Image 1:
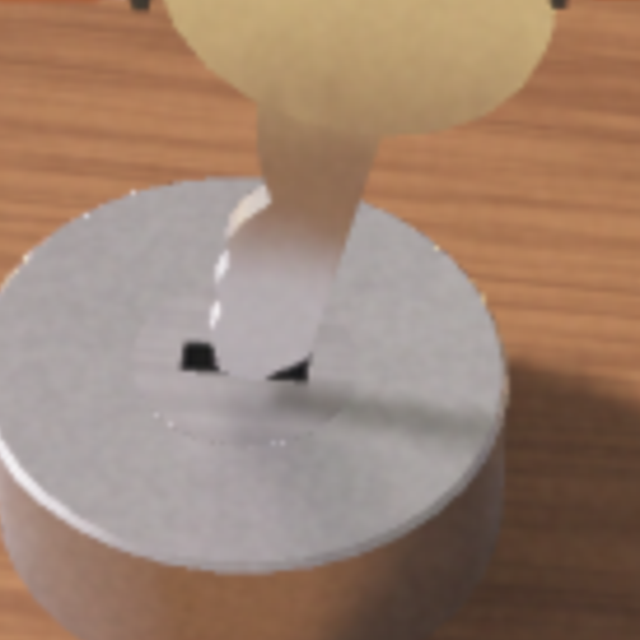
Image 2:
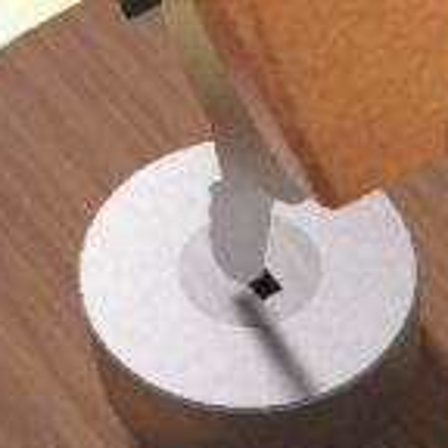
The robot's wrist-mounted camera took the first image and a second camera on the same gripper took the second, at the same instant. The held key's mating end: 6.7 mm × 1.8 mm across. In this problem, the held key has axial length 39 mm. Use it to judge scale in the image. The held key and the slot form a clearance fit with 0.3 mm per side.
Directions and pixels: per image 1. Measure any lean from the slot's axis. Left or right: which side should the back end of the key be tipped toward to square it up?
Left
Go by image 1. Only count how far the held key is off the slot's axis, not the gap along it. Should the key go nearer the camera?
No
